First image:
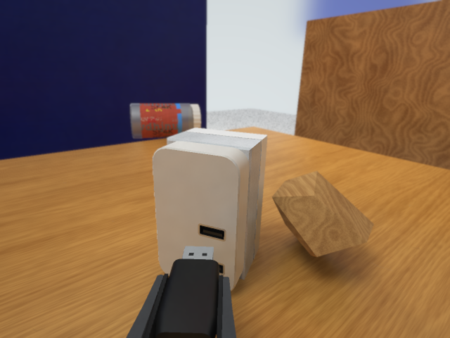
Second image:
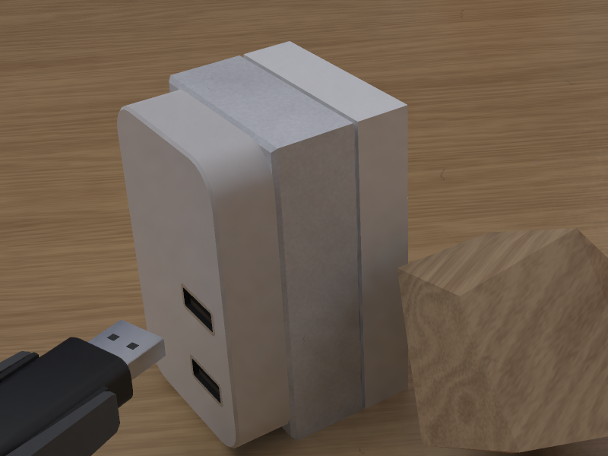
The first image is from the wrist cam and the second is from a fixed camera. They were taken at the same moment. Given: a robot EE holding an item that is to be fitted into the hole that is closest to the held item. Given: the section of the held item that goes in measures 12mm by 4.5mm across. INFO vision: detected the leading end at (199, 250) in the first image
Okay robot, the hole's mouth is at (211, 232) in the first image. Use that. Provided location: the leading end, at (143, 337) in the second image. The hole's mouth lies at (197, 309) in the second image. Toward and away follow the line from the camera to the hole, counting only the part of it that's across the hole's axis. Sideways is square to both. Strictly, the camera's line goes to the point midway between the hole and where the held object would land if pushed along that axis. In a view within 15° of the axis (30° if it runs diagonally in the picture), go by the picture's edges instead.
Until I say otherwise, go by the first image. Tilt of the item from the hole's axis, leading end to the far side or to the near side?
Far side
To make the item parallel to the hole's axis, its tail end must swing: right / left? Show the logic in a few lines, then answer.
Leading end at (199, 250)
30 mm back along its center line: (189, 307)
If it were straight, that would be at (157, 303)
The difference has a component of 27.6 px right
At about 3.19 px/mm, that's 27.6 / 3.19 = 8.7 mm
Its tail end leans asin(8.7 / 30) = 17° that way, so its leading end points left
Answer: Left
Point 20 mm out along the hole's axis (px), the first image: (191, 258)
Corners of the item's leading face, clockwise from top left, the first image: (185, 245), (213, 246), (213, 255), (185, 254)
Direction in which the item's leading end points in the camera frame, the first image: [0.01, -0.30, 0.95]
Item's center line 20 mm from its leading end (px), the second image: (71, 387)
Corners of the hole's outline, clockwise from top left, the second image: (182, 286), (211, 313), (213, 333), (185, 305)
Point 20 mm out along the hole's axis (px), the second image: (109, 344)
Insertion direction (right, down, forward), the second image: [0.84, -0.31, 0.45]
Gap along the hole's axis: 12.6 mm
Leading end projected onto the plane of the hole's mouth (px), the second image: (198, 315)
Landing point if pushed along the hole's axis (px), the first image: (211, 235)
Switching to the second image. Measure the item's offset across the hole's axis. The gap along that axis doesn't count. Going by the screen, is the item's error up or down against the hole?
The error is down on the screen.
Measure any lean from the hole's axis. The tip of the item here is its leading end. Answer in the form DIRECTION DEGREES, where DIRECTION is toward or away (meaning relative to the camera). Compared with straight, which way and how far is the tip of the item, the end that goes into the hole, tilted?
away 18
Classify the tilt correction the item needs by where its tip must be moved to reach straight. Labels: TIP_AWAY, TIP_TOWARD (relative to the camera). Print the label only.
TIP_TOWARD
